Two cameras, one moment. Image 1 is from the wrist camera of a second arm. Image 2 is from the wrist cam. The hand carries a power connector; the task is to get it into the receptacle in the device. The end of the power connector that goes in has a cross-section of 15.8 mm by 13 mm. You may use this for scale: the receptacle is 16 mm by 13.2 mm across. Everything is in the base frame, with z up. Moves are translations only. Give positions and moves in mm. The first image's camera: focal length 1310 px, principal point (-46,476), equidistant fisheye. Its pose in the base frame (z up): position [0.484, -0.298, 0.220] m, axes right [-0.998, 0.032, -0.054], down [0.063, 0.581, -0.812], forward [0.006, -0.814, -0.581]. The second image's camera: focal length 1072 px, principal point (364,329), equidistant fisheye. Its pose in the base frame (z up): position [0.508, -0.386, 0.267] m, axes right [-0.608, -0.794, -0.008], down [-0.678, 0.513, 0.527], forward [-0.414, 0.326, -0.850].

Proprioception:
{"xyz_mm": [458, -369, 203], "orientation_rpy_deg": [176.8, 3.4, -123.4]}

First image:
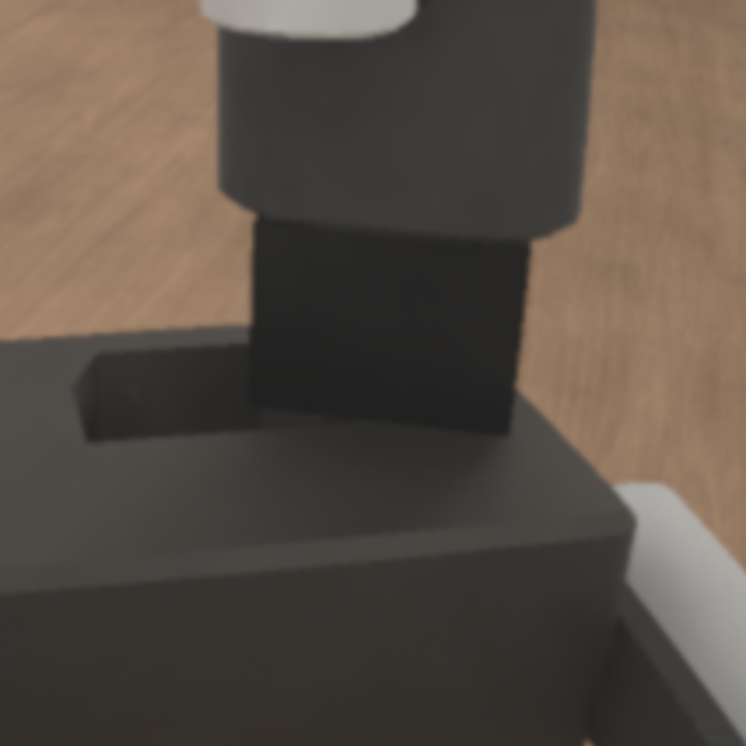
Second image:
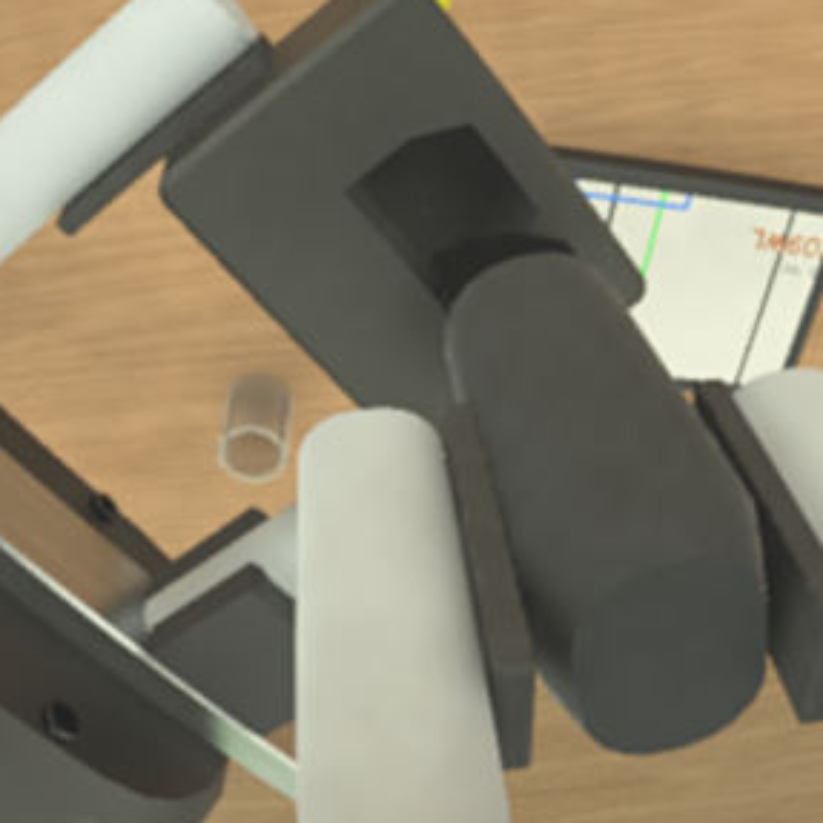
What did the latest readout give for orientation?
[176.8, 3.4, -123.4]
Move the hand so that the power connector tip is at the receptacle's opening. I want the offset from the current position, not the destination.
[12, -1, -1]
